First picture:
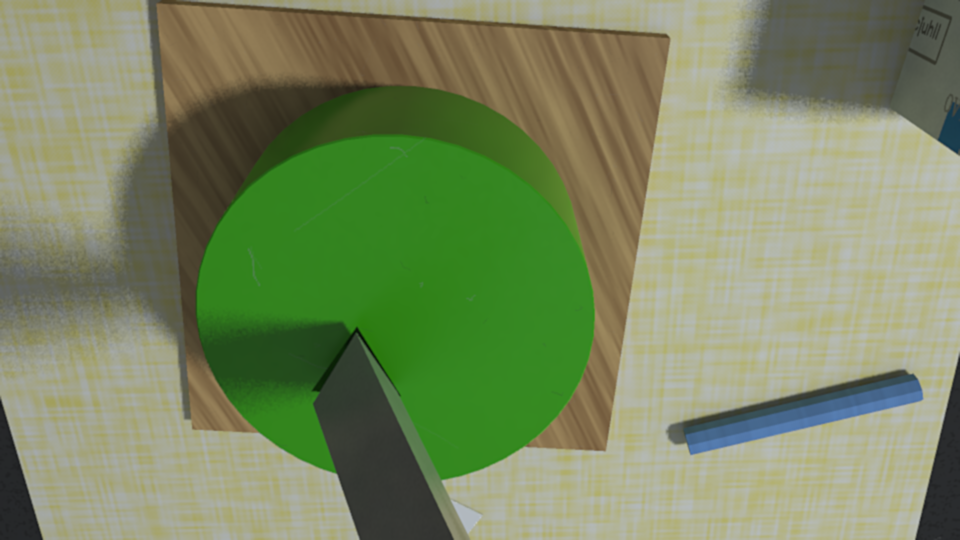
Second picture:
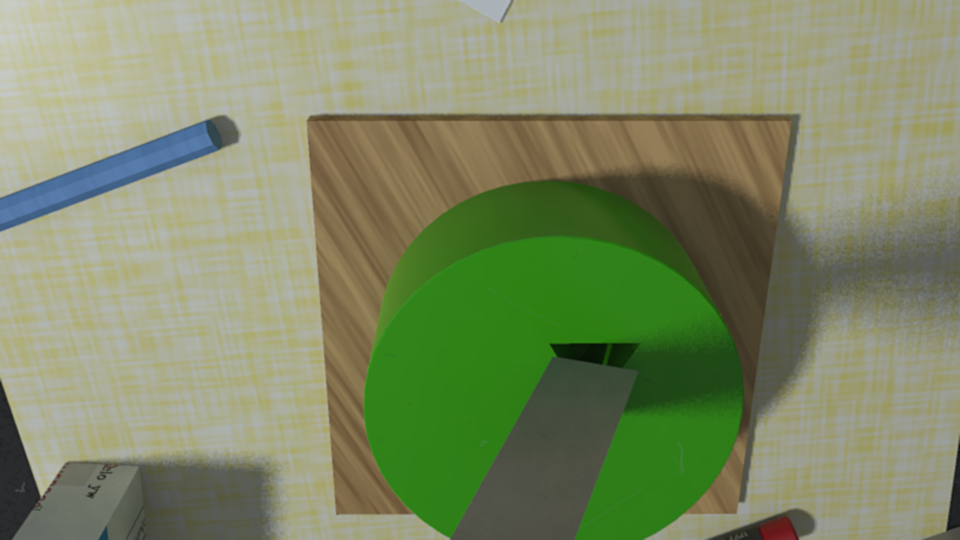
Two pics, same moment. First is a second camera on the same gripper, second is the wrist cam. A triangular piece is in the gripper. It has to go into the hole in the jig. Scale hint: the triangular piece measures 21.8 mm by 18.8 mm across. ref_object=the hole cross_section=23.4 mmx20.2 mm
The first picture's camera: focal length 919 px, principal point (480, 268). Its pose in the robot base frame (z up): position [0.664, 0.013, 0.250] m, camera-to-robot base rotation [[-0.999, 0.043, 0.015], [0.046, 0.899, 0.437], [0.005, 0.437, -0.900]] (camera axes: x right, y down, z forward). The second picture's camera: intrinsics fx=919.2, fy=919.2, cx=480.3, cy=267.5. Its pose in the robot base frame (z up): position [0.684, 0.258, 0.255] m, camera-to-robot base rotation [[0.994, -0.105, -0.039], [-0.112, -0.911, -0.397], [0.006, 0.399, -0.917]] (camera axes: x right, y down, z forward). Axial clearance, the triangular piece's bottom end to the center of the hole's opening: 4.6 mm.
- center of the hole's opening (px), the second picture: (593, 366)
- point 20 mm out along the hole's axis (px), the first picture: (346, 417)
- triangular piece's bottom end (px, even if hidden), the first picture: (354, 374)
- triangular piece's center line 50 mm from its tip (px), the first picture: (409, 500)
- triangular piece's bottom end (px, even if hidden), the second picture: (594, 383)
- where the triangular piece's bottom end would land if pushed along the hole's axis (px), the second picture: (592, 374)
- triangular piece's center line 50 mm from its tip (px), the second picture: (540, 503)

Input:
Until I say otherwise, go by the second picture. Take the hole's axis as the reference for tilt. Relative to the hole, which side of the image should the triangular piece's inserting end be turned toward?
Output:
Left

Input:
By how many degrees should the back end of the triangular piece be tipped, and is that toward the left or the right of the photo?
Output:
19°, toward the right.
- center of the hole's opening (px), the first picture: (356, 371)
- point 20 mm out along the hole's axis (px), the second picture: (603, 408)
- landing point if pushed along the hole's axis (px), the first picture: (356, 364)

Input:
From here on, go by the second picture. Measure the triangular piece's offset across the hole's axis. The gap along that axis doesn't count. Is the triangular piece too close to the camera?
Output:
No.

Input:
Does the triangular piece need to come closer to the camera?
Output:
Yes.
